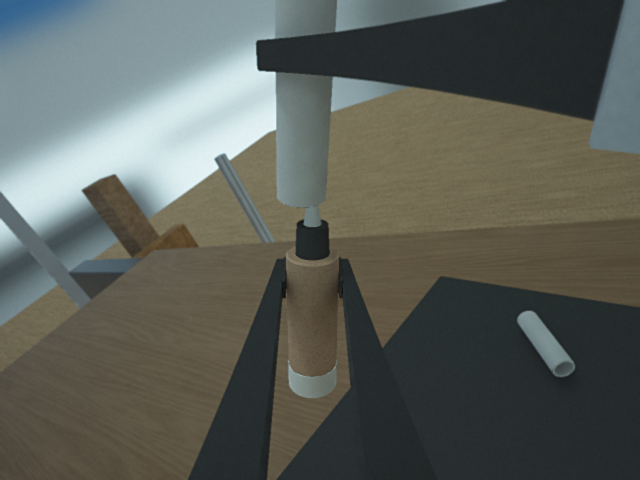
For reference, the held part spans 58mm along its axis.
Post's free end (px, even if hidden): (312, 203)
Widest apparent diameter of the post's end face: 11 px
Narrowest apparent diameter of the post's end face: 3 px
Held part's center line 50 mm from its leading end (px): (305, 24)
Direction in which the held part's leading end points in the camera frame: [-0.04, 0.85, 0.52]
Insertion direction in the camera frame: [-0.01, 0.92, 0.39]
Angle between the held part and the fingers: 83°
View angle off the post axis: 72°
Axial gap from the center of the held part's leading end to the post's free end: 1.3 mm
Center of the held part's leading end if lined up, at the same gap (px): (312, 199)
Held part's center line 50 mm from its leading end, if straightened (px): (299, 23)
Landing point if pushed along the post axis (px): (301, 200)

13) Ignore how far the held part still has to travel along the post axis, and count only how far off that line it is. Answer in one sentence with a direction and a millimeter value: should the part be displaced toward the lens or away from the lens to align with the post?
It should be displaced 2.8 mm toward the lens.

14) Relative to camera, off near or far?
Far

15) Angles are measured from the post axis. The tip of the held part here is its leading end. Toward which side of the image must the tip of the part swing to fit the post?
Right

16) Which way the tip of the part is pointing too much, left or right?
It points too much to the left.

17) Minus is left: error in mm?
-3.6 mm

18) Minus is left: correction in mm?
3.6 mm

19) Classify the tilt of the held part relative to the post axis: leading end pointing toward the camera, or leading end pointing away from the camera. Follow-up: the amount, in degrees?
Away, 9°
